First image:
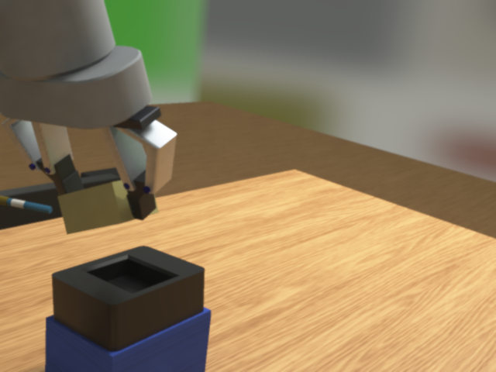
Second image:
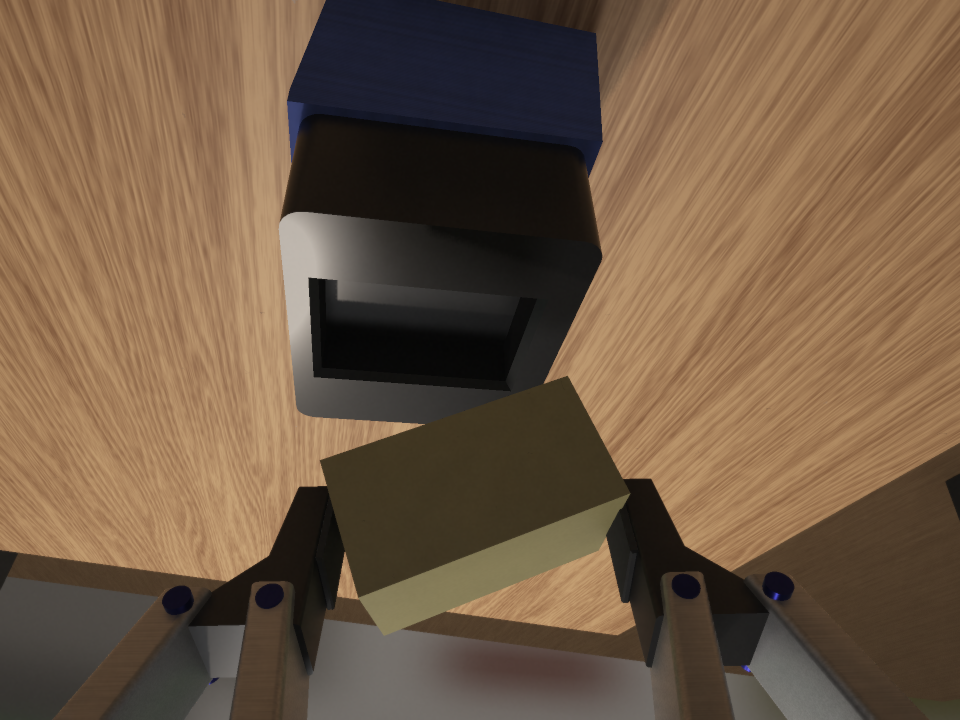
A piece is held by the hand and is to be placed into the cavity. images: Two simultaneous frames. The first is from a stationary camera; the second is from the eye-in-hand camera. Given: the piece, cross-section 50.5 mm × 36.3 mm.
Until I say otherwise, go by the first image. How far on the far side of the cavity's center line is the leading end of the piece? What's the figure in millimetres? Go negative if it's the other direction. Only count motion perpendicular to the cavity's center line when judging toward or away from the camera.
-0.6
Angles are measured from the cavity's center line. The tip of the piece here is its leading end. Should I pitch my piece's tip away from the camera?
Yes.
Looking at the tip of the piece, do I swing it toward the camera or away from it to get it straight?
Away
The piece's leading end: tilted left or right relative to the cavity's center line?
Right
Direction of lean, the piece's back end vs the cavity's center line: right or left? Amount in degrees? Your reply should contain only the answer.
Left, 13°
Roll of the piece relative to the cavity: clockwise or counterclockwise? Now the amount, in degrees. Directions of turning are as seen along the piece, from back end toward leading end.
Counterclockwise, 10°
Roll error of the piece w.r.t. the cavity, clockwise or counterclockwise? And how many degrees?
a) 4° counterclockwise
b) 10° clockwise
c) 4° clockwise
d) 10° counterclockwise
d
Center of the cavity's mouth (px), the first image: (130, 272)
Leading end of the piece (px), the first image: (113, 223)
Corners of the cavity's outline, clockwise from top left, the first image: (84, 269), (127, 256), (175, 275), (132, 291)
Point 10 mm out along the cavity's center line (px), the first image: (129, 258)
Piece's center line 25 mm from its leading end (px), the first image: (104, 187)
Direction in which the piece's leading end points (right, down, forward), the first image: [0.23, 0.97, 0.03]
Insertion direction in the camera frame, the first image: [-0.04, 0.97, 0.24]
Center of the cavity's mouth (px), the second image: (422, 341)
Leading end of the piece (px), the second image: (451, 454)
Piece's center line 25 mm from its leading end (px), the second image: (494, 564)
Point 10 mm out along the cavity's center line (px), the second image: (421, 374)
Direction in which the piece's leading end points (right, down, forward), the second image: [-0.35, -0.79, 0.50]
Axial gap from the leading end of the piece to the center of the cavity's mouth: 35.9 mm
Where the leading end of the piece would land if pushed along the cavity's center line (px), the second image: (450, 322)
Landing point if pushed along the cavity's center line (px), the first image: (114, 273)
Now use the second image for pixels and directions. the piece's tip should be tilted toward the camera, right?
no
